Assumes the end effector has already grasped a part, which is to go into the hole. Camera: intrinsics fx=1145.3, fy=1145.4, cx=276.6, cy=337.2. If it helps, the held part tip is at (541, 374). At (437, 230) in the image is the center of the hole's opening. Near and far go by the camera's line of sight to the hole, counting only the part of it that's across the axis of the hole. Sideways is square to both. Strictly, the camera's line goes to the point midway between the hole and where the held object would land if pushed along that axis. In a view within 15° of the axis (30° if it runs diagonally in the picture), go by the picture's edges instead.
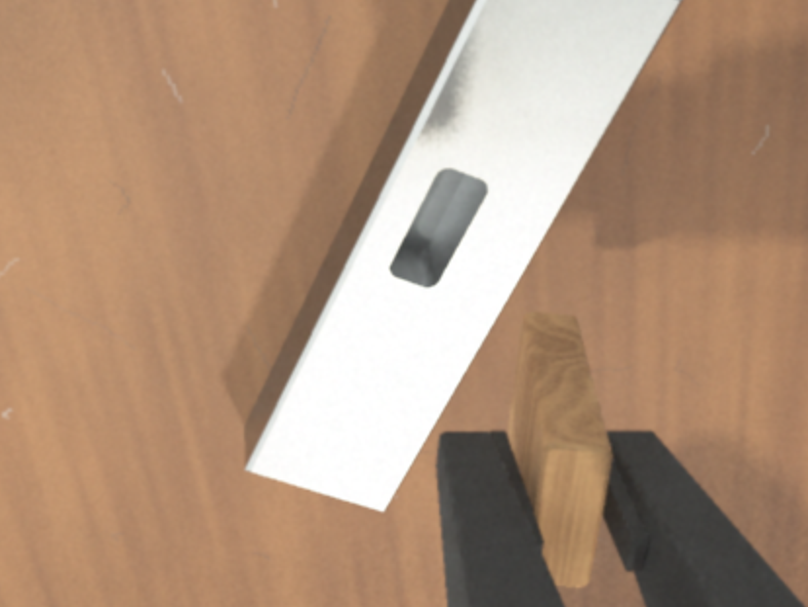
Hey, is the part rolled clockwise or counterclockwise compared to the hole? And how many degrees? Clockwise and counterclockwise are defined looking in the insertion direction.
counterclockwise, 21 degrees
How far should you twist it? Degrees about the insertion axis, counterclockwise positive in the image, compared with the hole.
-21
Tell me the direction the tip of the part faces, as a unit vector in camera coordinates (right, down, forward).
[0.12, -0.45, 0.89]
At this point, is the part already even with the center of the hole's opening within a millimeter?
no
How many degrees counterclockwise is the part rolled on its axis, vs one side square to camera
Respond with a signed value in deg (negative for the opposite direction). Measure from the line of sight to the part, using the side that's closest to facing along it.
-16
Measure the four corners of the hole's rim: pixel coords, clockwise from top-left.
(441, 163), (493, 183), (434, 292), (383, 274)
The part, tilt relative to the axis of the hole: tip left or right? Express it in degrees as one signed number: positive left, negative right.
-6
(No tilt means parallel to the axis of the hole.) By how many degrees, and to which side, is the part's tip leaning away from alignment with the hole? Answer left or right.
6 degrees, right
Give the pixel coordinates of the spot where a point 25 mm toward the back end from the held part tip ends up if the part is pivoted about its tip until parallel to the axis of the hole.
(600, 512)
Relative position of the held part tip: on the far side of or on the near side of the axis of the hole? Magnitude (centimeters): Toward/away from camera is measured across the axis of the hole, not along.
far side, 0.72 cm
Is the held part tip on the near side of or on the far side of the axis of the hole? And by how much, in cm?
far side, 0.72 cm
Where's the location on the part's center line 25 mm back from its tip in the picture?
(563, 494)
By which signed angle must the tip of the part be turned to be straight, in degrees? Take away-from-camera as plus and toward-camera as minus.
-8°
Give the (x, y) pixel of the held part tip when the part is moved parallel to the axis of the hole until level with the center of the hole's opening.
(491, 257)
